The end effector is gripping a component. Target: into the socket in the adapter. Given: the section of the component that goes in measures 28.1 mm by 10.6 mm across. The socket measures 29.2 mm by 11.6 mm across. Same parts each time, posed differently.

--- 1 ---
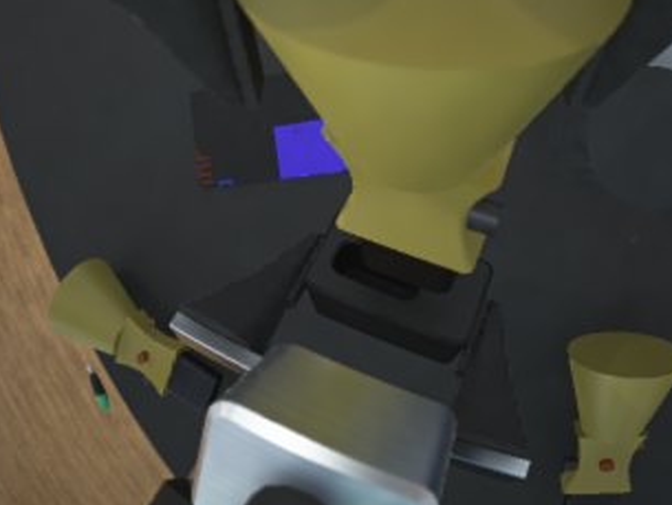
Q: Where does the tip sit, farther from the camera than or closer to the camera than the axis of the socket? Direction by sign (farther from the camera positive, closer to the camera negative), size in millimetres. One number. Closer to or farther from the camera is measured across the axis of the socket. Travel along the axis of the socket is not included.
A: -2.9

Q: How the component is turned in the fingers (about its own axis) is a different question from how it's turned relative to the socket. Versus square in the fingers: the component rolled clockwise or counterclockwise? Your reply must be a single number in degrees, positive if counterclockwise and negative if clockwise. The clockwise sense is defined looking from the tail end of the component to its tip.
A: -24

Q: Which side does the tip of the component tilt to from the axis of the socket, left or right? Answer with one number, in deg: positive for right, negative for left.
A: +2

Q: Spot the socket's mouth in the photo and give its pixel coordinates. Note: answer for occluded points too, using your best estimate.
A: [378, 269]

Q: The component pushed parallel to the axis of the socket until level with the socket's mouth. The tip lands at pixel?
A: [407, 280]

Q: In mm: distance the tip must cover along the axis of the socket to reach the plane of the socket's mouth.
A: 11.7 mm

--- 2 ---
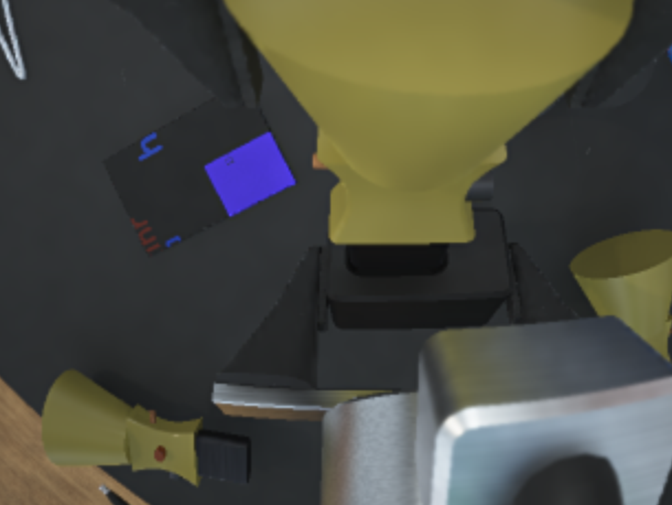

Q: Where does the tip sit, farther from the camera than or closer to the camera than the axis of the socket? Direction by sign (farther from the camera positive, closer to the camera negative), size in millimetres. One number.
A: 0.0

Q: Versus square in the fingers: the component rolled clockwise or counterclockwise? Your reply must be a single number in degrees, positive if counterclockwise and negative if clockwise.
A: 0

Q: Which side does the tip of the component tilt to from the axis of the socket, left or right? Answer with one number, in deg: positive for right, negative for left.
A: 0

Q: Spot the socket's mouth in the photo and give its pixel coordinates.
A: [396, 255]

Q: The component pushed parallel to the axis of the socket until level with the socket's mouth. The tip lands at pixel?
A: [396, 255]

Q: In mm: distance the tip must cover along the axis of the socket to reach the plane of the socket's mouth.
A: 1.4 mm

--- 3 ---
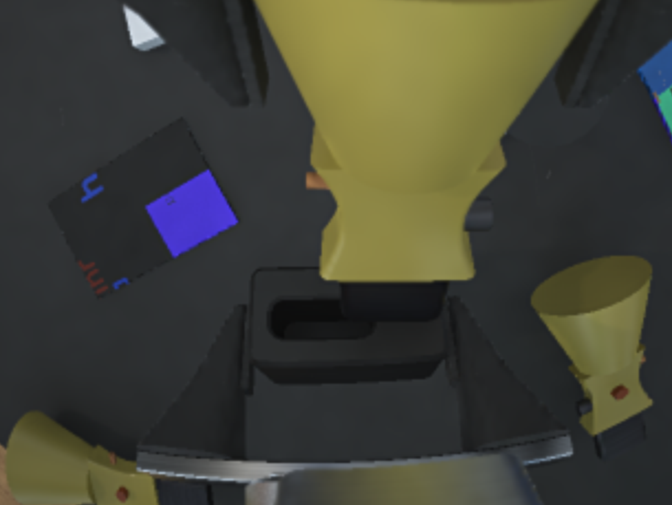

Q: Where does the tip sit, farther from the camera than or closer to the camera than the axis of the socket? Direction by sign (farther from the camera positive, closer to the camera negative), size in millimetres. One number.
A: +1.2

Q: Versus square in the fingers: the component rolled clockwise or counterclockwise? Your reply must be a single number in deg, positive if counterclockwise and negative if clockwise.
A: 0

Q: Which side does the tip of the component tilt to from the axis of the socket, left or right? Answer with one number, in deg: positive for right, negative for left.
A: -2

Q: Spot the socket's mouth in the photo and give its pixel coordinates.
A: [321, 317]

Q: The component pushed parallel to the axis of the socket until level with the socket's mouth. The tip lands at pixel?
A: [391, 308]

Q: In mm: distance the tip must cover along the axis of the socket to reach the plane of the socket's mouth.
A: 1.5 mm

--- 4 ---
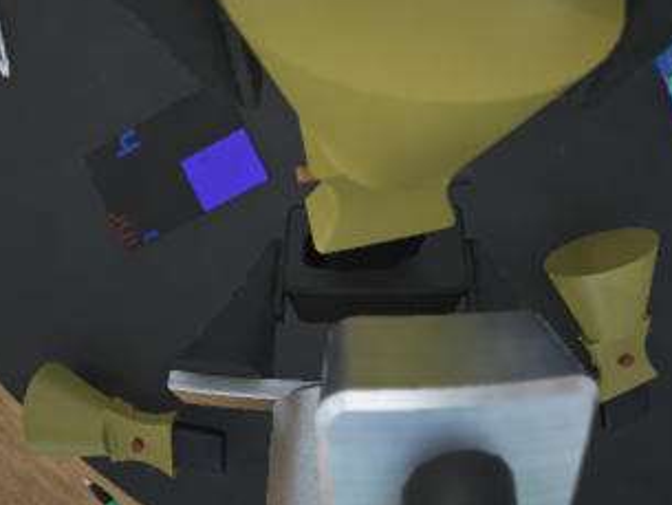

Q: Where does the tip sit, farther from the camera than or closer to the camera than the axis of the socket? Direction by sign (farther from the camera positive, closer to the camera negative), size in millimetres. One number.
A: -1.4

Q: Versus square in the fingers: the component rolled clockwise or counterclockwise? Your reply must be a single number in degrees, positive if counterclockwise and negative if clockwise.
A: +14

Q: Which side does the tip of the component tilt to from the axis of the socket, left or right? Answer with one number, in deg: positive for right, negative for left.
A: -4

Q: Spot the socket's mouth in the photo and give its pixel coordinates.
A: [352, 248]

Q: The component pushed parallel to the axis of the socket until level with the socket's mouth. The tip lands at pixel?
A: [373, 252]

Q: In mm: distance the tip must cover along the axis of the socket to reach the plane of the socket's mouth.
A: 2.0 mm

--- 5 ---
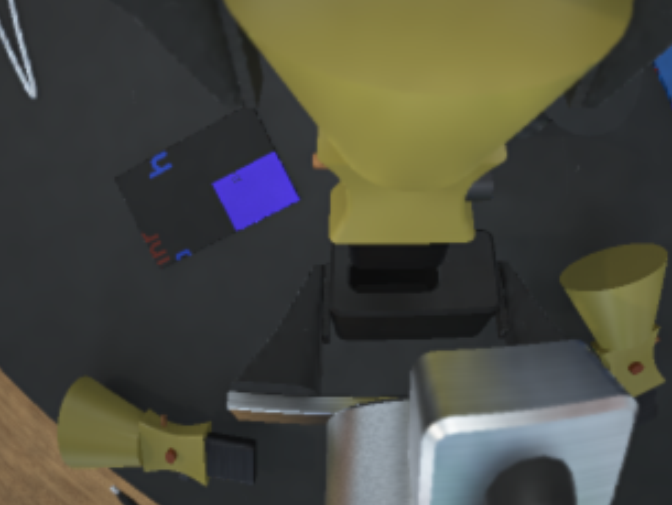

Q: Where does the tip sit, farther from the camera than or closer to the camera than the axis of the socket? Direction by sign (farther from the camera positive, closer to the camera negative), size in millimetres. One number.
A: 0.0

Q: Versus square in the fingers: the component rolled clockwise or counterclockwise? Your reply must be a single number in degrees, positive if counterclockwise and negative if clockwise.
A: 0

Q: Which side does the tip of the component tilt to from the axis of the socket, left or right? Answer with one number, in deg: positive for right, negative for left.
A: 0

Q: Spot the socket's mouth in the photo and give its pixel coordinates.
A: [394, 273]

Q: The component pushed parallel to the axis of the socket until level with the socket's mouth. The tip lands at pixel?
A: [394, 273]

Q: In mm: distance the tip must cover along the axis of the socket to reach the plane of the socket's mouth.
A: 17.1 mm
